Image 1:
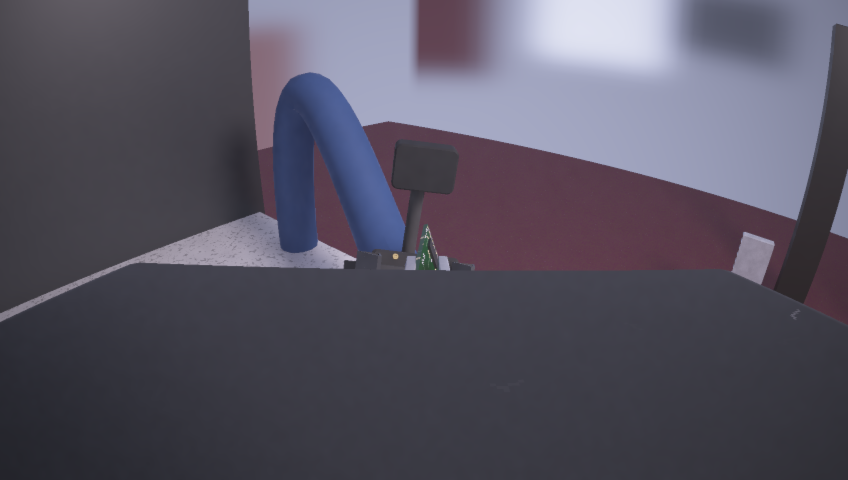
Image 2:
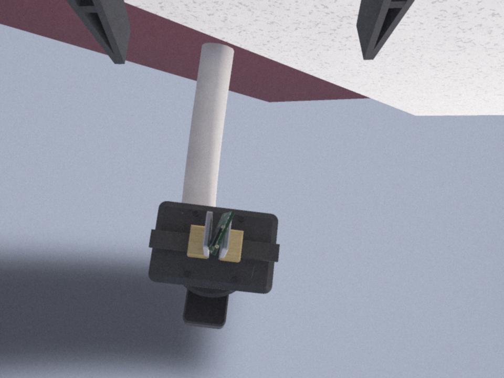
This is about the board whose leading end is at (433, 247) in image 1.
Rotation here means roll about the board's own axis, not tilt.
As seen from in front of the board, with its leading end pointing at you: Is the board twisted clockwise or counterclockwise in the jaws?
clockwise

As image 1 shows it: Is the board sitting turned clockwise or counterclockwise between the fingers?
counterclockwise

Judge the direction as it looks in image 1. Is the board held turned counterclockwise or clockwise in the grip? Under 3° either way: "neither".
counterclockwise
